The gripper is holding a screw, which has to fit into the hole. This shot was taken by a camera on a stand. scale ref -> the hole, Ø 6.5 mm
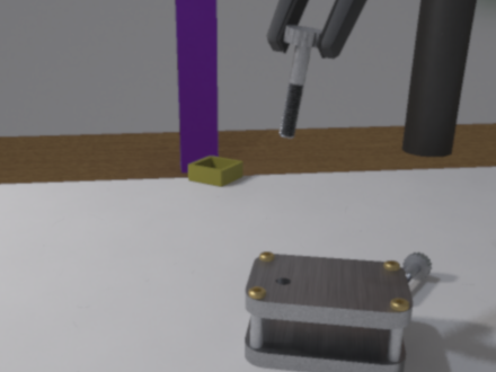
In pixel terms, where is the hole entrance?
(283, 281)

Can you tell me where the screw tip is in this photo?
(286, 135)

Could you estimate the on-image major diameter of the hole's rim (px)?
16 px

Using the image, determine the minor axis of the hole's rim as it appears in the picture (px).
7 px

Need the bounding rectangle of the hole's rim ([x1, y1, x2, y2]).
[275, 277, 291, 284]

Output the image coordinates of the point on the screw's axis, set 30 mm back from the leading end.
(302, 54)

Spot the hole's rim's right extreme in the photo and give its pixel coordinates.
(291, 281)

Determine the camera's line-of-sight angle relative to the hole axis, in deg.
63 degrees

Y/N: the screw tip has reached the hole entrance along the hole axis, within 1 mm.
no

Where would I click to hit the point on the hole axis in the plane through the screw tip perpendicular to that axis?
(289, 136)

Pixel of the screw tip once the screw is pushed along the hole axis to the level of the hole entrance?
(281, 280)

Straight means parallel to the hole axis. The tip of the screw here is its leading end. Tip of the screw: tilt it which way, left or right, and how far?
8° to the right

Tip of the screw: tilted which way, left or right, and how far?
8° to the left
